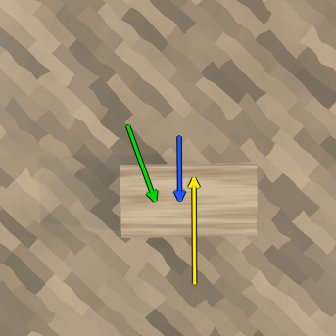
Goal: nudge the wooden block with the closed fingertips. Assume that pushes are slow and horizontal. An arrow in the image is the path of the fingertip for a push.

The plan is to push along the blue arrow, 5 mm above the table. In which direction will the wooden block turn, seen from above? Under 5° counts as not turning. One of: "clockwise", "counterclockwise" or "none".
none
